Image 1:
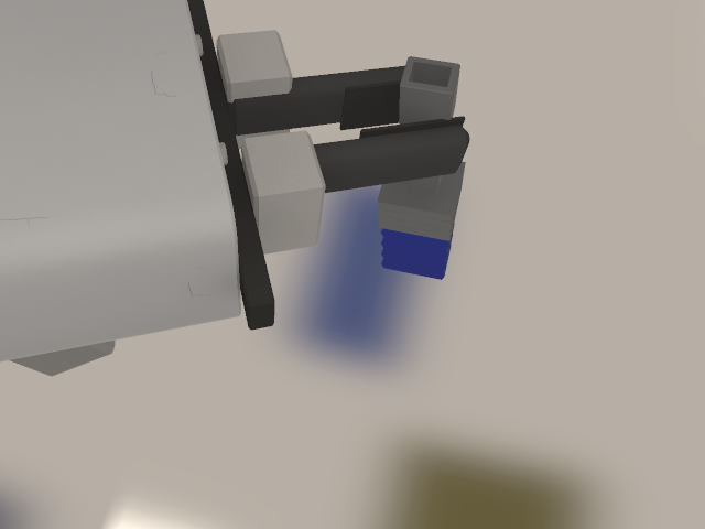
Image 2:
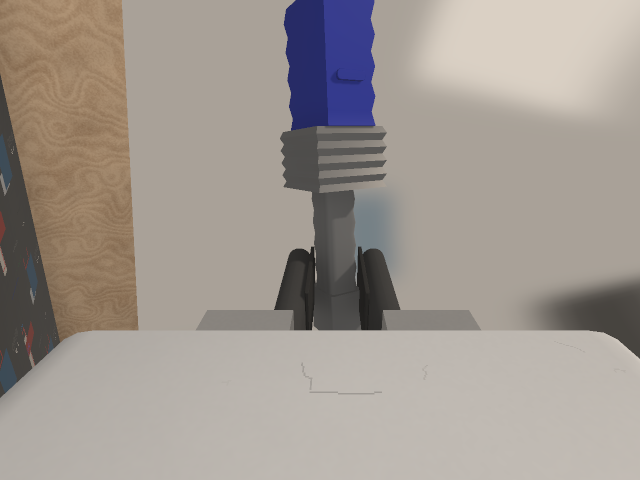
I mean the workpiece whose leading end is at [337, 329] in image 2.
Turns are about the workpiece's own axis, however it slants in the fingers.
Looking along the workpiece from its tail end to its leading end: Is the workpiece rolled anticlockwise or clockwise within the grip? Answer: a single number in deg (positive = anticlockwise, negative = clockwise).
29
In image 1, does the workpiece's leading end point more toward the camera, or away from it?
Toward
